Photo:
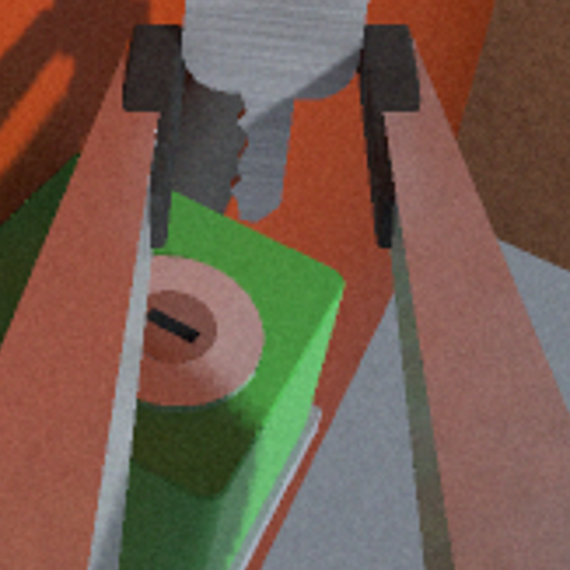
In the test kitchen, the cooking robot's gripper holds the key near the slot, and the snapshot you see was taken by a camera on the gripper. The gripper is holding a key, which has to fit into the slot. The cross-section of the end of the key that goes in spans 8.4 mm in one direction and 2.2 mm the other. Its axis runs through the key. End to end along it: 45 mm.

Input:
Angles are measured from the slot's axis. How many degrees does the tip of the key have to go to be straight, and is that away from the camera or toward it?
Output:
9°, away from the camera
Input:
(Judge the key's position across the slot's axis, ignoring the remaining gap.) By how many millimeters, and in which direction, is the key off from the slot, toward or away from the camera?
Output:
4.8 mm toward the camera
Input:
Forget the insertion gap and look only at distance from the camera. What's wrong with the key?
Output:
Too close to the camera.
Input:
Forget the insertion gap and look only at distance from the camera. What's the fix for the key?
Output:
Move it away from the camera.
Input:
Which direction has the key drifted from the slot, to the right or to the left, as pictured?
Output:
It has drifted to the right.
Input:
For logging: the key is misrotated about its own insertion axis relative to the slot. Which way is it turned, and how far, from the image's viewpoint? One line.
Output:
counterclockwise 24 degrees
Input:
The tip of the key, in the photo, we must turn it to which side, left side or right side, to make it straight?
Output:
left
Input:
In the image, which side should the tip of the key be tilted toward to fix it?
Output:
Left
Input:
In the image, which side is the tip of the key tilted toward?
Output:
Right
